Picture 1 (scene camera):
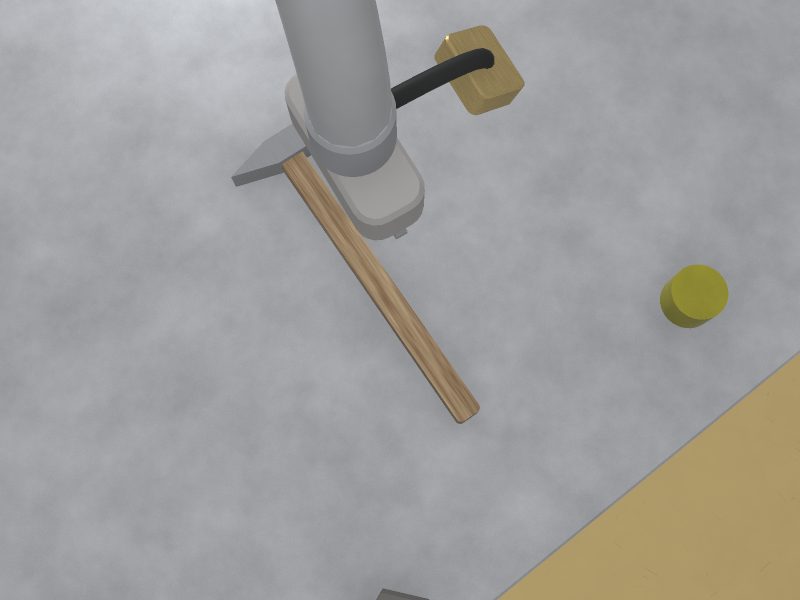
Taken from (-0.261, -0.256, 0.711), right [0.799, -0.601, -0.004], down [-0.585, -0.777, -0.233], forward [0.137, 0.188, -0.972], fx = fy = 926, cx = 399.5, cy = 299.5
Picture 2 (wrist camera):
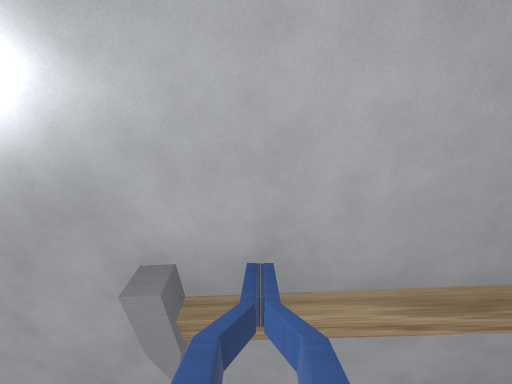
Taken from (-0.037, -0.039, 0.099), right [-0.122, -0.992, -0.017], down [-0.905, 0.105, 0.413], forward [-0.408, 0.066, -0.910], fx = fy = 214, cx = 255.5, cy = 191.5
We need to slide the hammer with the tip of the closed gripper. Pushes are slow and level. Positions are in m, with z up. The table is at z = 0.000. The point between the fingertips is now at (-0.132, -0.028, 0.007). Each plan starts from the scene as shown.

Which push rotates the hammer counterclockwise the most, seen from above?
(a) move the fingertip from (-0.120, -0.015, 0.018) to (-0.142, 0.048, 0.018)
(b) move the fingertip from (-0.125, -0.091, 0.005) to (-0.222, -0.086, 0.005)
(a)

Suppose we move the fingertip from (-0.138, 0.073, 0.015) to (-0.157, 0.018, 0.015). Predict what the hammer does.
It slides along with almost no turn.

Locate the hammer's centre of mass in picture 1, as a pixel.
(302, 169)

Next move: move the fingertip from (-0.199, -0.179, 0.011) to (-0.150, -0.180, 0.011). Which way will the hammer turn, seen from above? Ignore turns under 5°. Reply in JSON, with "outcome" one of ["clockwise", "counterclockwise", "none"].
{"outcome": "counterclockwise"}

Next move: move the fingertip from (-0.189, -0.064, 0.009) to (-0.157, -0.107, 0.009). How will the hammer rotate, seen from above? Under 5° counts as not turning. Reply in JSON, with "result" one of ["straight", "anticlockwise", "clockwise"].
{"result": "anticlockwise"}

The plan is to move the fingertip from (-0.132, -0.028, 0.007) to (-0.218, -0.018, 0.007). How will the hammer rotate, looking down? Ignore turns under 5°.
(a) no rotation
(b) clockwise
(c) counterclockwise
b

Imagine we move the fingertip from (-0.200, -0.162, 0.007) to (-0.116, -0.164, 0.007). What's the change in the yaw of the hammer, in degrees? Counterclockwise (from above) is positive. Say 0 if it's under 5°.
23

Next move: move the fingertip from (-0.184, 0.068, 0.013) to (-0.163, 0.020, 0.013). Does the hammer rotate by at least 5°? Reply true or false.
false

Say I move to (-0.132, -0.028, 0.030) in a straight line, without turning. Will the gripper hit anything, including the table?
No.

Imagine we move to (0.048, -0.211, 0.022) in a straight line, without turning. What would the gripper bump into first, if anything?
Nothing

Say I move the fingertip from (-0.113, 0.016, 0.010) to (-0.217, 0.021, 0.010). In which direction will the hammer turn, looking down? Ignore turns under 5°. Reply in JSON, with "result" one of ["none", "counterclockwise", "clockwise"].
{"result": "counterclockwise"}

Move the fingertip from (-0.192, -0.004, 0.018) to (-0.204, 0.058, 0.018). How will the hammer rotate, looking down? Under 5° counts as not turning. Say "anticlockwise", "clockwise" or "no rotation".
clockwise

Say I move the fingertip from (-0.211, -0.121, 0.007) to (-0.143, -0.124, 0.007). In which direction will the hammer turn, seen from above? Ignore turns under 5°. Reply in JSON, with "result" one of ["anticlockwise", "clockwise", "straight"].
{"result": "anticlockwise"}
